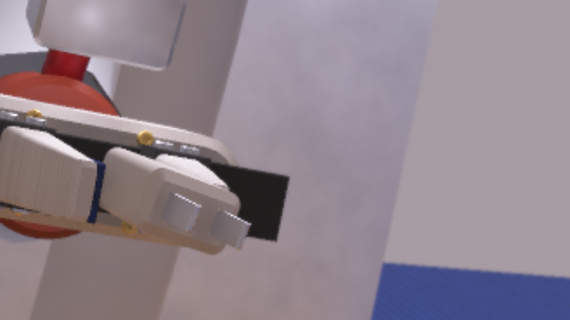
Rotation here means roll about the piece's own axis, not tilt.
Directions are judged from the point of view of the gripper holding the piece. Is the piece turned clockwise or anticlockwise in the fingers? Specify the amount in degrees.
9.6° anticlockwise
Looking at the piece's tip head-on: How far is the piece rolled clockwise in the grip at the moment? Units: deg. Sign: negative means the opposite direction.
9.6
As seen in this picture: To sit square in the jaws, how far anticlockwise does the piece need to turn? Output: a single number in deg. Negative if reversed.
9.6
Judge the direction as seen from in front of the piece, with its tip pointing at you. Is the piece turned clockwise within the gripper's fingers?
Yes
